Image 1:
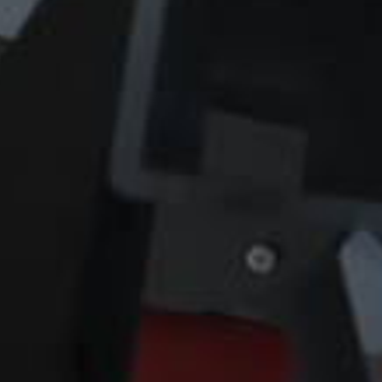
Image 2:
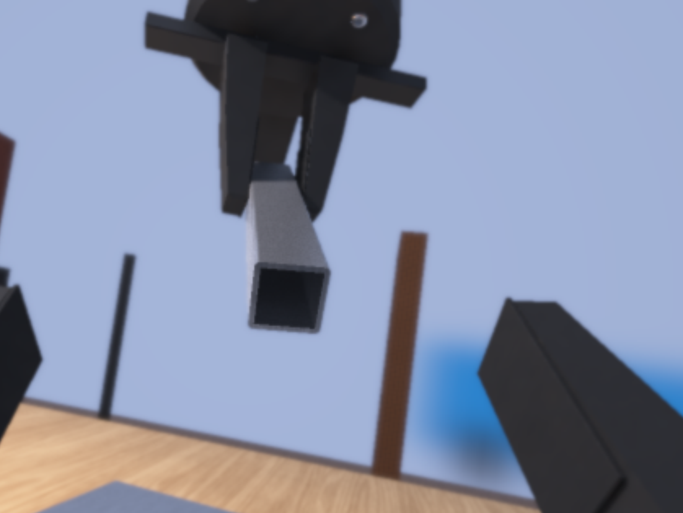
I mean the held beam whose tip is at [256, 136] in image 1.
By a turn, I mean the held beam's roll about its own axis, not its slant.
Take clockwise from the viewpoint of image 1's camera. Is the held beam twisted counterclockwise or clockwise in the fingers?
clockwise

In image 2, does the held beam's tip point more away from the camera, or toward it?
toward

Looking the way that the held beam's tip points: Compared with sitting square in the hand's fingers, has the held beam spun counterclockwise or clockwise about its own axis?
clockwise

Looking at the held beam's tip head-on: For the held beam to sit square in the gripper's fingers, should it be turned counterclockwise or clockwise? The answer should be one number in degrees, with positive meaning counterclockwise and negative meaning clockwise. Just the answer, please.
-6
